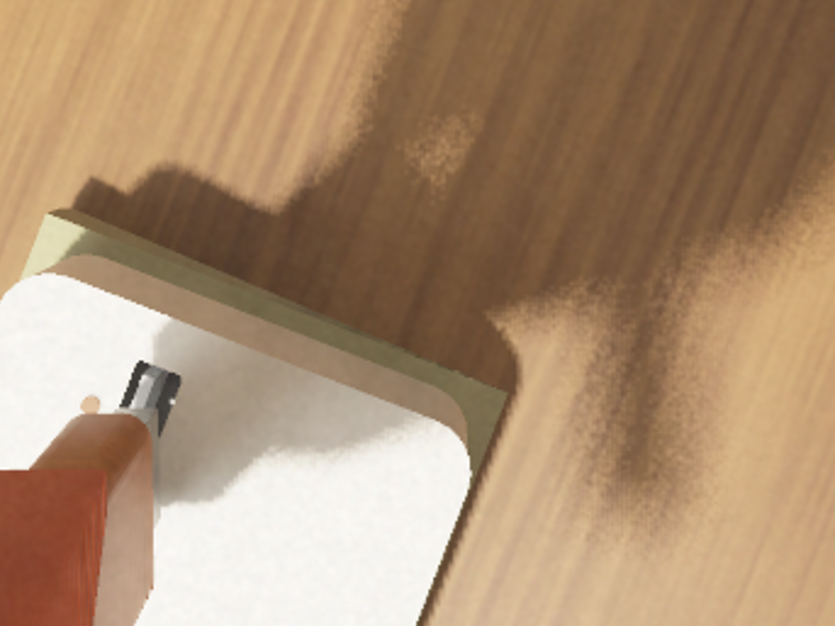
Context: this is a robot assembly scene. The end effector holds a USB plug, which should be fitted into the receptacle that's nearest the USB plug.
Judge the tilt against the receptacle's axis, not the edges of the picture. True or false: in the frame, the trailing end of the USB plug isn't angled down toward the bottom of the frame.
False

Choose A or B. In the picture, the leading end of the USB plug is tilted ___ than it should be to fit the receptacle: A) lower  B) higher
B

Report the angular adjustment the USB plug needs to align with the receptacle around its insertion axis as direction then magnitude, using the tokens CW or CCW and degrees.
CW 21

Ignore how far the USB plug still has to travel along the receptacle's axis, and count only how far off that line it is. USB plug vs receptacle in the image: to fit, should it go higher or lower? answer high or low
high
